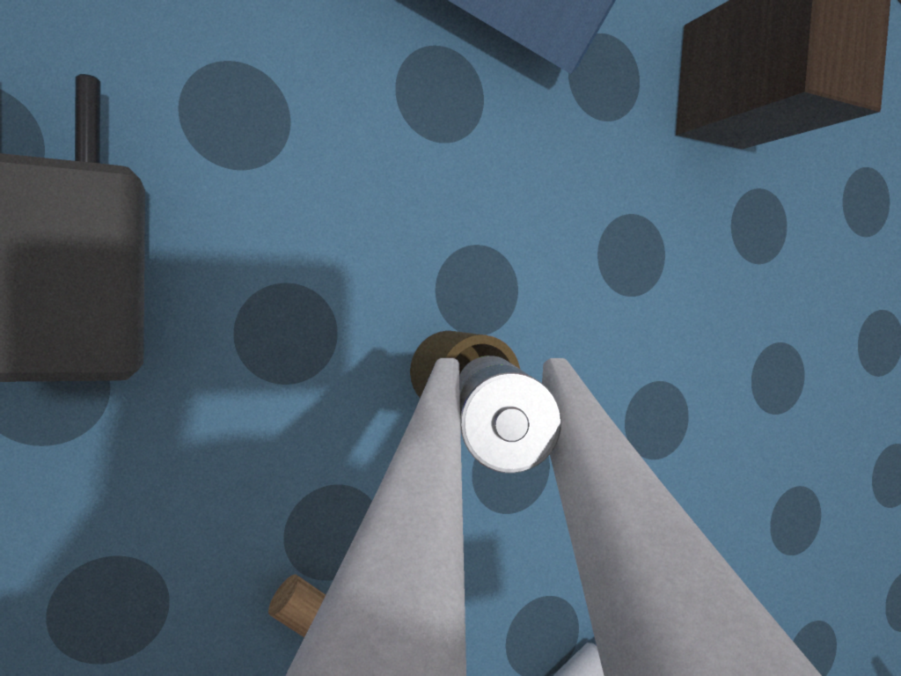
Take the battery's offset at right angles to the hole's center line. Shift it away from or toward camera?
Away
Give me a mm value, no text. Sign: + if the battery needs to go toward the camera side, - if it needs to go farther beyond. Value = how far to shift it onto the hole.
-1.7
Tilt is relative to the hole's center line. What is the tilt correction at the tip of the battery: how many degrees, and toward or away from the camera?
21.7° toward the camera
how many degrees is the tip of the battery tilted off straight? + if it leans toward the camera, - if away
-21.7°
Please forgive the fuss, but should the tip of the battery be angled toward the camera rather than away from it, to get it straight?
Yes
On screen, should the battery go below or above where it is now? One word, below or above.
above
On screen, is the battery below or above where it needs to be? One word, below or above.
below
